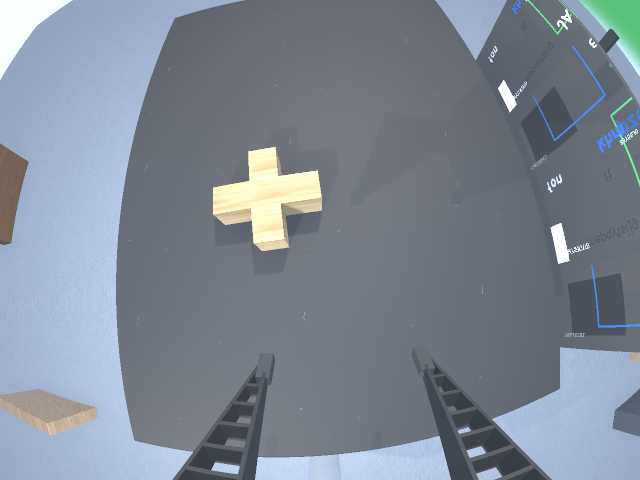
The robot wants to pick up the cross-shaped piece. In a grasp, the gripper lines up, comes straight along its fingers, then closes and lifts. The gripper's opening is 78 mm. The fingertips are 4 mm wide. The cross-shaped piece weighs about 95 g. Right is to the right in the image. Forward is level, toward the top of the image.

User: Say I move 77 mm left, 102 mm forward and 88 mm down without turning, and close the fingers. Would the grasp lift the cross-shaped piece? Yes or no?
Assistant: Yes

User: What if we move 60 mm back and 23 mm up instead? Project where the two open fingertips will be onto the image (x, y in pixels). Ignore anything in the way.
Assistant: (270, 468) and (419, 460)

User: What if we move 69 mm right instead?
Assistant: (397, 355) and (509, 338)
